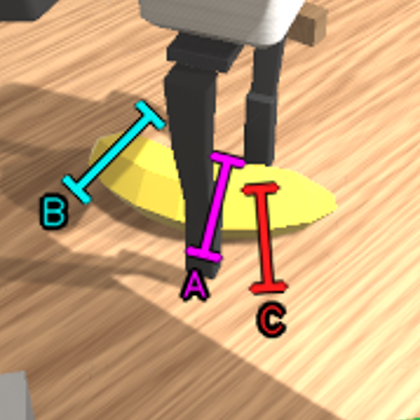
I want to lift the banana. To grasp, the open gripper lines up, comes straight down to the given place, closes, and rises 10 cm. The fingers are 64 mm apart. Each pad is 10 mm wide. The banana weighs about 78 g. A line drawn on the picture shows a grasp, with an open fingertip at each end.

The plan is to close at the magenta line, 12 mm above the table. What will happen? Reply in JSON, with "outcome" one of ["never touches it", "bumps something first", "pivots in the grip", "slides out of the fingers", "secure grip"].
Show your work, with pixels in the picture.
Open fingertips: (203, 254) and (227, 159)
Way in: clear.
The fingers overlap it by 19 mm from their tips.
Width at the pads: 35 mm
Once gripped, the pads press on it head-on.
Weight: about 78 g
Center of mass: (195, 187), 15 mm horizontally from the middle of where it's gripped
The pads can hold that.
Answer: {"outcome": "secure grip"}
